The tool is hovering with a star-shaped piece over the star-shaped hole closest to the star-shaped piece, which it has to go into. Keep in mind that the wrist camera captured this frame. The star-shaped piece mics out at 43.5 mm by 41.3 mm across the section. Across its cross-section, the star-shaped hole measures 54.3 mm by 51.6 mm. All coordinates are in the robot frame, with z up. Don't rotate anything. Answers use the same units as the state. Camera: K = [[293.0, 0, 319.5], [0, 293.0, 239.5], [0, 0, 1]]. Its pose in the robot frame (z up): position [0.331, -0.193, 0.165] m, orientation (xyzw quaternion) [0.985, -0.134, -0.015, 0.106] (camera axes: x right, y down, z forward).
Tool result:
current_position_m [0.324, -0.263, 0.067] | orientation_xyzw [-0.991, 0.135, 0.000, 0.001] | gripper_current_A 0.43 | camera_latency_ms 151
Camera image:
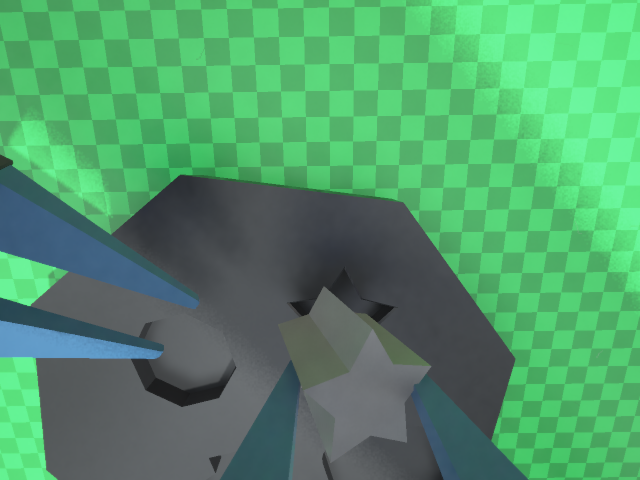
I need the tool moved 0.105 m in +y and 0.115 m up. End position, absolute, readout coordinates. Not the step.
[0.324, -0.158, 0.182]
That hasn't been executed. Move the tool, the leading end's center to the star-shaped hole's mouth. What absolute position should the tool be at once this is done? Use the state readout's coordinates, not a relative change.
[0.332, -0.267, 0.052]
